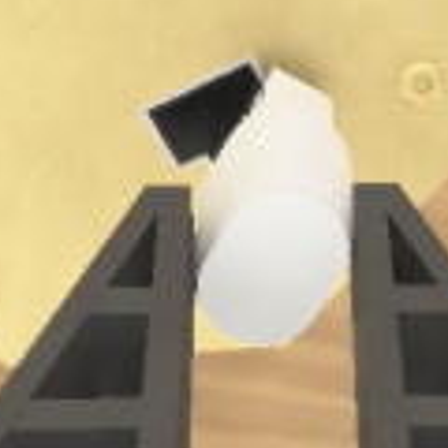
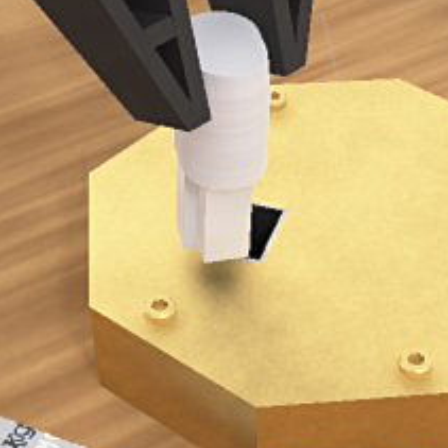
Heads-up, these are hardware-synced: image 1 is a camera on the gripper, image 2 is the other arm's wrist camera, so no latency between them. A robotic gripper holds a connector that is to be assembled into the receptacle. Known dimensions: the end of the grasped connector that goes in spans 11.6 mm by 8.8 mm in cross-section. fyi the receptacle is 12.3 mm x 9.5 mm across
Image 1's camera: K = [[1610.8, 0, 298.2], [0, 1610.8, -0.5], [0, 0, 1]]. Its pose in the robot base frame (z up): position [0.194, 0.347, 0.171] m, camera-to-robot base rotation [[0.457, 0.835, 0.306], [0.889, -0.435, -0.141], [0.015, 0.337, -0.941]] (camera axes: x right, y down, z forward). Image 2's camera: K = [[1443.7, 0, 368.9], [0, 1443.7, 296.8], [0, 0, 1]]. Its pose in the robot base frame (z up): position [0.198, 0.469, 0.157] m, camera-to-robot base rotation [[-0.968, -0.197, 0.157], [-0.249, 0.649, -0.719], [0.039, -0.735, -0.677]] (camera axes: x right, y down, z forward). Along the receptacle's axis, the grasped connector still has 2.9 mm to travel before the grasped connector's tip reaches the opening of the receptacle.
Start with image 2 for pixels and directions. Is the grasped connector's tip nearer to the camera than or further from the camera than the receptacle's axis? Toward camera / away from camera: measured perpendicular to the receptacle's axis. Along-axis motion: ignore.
nearer
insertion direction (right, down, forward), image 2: [-0.04, 0.74, 0.68]
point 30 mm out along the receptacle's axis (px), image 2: (245, 62)
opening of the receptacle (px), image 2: (249, 230)
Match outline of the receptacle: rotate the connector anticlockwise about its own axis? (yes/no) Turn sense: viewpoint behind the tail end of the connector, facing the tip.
no
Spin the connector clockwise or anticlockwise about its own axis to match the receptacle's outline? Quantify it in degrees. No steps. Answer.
32.7 degrees clockwise
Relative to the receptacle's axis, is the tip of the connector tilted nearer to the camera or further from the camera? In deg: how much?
3.0 degrees further
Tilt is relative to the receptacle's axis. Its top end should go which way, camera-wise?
Away from the camera.
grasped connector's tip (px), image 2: (216, 234)
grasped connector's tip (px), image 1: (274, 128)
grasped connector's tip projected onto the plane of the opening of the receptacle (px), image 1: (274, 116)
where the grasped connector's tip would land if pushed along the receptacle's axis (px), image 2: (217, 249)
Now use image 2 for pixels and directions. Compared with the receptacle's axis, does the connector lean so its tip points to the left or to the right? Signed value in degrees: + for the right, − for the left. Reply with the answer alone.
-3.2
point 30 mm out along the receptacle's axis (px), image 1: (202, 253)
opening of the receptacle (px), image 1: (213, 114)
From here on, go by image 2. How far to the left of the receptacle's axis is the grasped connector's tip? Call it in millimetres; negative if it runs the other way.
+4.8
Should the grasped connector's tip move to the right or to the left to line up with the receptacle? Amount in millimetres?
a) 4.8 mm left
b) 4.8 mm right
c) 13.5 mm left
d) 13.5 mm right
b
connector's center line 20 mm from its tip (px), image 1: (273, 203)
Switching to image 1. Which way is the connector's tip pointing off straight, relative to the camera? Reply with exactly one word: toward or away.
away
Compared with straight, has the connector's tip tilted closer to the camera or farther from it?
Farther from the camera.
